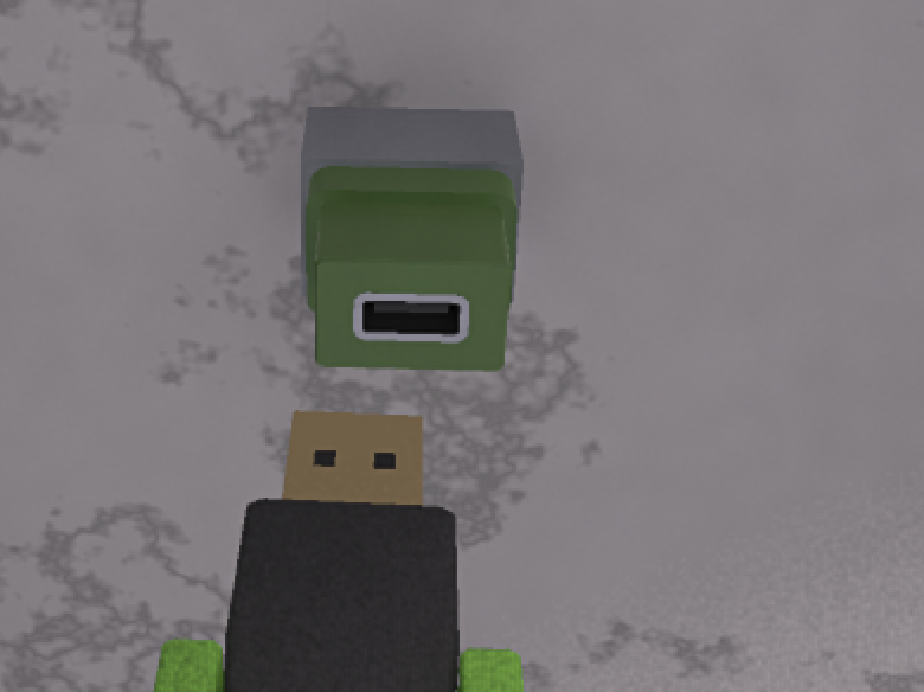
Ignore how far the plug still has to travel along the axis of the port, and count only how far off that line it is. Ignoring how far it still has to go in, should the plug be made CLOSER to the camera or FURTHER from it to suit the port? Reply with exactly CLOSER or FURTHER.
FURTHER

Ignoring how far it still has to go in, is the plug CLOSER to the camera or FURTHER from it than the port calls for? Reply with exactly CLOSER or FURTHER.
CLOSER

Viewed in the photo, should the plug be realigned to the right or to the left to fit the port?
Right

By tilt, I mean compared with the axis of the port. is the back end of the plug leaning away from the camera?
yes
